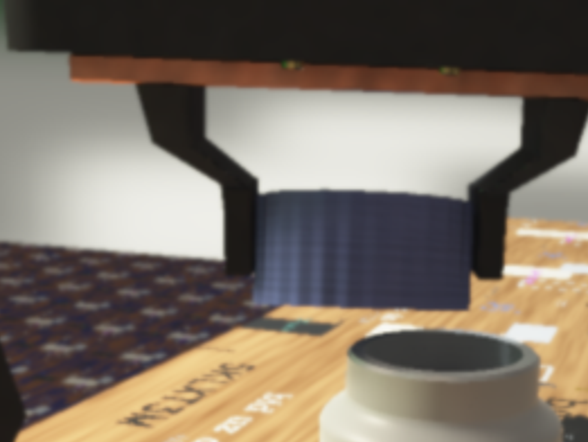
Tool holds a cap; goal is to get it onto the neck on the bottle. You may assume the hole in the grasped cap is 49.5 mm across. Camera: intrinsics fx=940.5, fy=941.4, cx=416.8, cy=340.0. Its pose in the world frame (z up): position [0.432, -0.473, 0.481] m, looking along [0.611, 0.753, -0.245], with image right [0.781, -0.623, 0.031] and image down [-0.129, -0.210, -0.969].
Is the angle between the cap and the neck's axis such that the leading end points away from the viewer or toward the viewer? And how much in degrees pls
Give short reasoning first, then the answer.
If it were straight, the cap would be seen about 78° from end-on
It's seen about 89° from end-on
Its back end leans 89 - 78 = 11° away from the viewer, so its leading end points toward the viewer
So: 11° toward

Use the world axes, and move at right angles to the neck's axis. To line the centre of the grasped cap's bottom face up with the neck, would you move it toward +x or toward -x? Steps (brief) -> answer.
Move to the right ≈ 20.7 mm, along [0.79, -0.62, 0.00]
Move away from the viewer ≈ -5.0 mm, along [0.62, 0.79, 0.00]
x: 20.7 × 0.79 + -5.0 × 0.62 = 13.3 mm
So: +x

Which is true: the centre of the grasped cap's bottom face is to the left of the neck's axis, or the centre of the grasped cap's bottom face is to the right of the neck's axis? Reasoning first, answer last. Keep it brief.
Leading end at [362, 306], neck at [443, 350]
Gap along the axis ≈ 9.4 mm
Pushed straight on, it lands at [361, 342]
Its miss has a component of 82.0 px to the left
Scale that way ≈ 3.96 px/mm
Offset = 82.0 / 3.96 = 20.7 mm
So: left

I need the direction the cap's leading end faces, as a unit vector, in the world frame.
[-0.12, -0.15, -0.98]

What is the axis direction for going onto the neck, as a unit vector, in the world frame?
[0.00, 0.00, -1.00]

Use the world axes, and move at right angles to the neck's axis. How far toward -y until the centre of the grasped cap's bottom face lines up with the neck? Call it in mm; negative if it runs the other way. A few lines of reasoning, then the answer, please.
Move to the right ≈ 20.7 mm, along [0.79, -0.62, 0.00]
Move away from the viewer ≈ -5.0 mm, along [0.62, 0.79, 0.00]
y: 20.7 × -0.62 + -5.0 × 0.79 = -16.8 mm
So: 16.8

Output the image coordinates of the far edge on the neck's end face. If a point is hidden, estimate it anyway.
[440, 328]

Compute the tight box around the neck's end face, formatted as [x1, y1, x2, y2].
[351, 328, 537, 376]

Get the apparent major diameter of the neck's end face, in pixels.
186

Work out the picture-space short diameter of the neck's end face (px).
47

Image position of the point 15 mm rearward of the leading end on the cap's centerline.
[364, 247]

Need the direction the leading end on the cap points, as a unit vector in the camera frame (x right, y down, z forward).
[-0.03, 1.00, 0.05]

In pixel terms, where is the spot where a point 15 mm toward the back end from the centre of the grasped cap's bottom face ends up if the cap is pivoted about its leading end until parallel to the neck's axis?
[363, 247]
